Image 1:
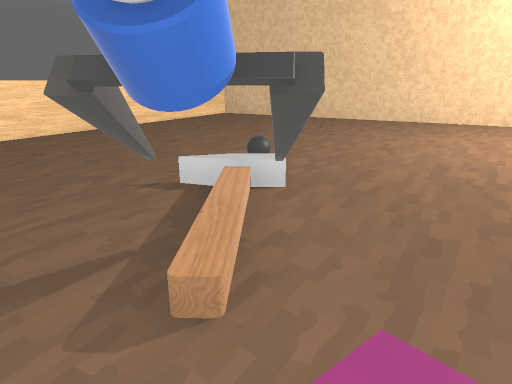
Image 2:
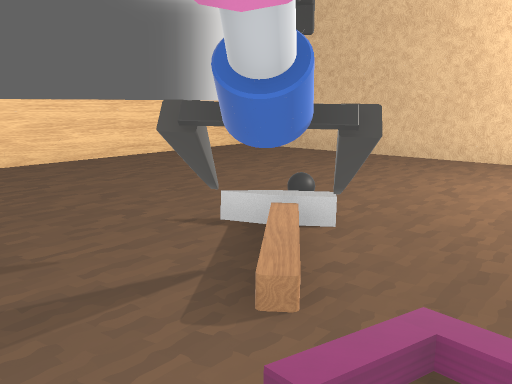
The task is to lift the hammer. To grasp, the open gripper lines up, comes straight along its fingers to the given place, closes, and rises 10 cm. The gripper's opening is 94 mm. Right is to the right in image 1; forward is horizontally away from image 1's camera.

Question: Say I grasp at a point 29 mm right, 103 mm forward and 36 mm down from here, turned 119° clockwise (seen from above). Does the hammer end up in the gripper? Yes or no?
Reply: No
